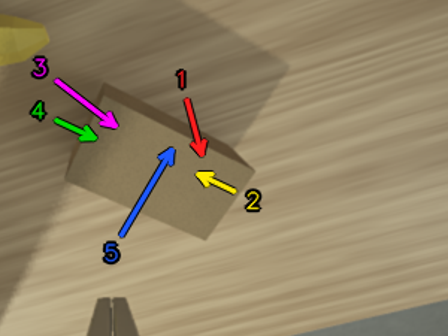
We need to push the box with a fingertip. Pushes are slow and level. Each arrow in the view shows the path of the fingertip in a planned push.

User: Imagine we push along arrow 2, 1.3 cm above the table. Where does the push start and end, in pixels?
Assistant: From (234, 191) to (198, 174)

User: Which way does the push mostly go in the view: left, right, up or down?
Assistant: left

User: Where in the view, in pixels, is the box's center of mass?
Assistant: (154, 160)

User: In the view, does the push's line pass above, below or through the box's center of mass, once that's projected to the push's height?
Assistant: Through it

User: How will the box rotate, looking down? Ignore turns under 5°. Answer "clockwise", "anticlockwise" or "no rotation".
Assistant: no rotation
